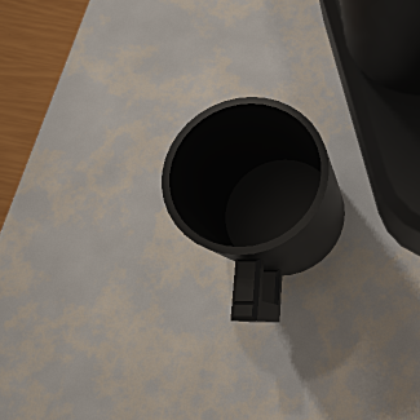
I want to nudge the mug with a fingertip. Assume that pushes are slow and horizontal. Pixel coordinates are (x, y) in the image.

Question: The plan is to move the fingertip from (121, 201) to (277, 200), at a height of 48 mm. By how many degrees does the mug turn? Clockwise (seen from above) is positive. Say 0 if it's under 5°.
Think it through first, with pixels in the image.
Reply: In the image, it goes mostly right.
The center of mass is at (269, 210). Projected to the push's height, it's at (261, 202).
The push's line passes through the center of mass.
Pushing right, through the center of mass, slides it with almost no turn.
Answer: 0
